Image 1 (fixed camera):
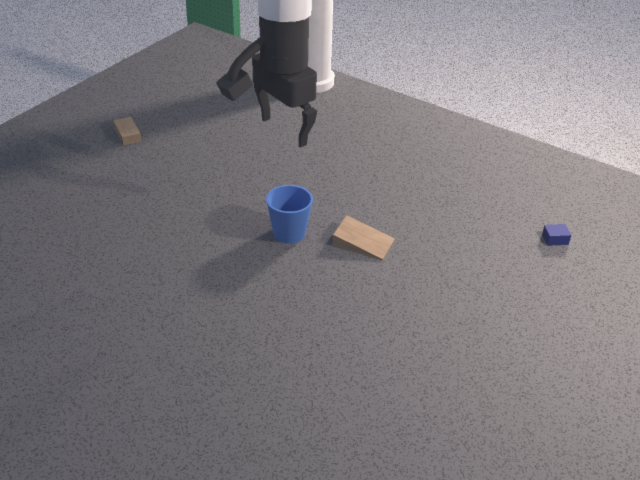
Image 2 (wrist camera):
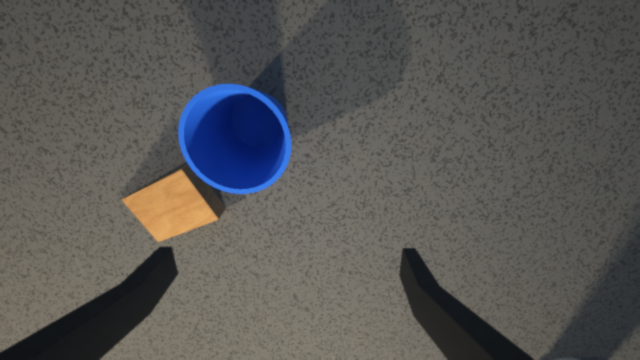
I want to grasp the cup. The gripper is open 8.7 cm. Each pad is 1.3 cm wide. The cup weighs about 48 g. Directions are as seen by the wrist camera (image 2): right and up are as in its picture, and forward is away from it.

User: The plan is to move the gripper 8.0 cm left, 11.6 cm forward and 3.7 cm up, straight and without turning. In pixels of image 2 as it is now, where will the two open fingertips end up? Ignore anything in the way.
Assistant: [148, 173] and [257, 173]

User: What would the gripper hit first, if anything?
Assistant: The cup

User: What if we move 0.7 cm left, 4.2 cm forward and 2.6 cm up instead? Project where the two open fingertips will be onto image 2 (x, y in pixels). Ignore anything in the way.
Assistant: [201, 189] and [364, 189]

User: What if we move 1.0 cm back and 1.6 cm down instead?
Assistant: [160, 315] and [409, 317]

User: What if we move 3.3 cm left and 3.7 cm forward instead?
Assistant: [147, 240] and [315, 241]

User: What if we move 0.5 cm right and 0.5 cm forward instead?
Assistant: [192, 257] and [409, 258]

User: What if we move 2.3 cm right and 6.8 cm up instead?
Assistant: [233, 86] and [459, 85]

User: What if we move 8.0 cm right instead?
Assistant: [380, 260] and [609, 262]

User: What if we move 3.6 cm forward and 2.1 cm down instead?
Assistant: [210, 282] and [380, 283]
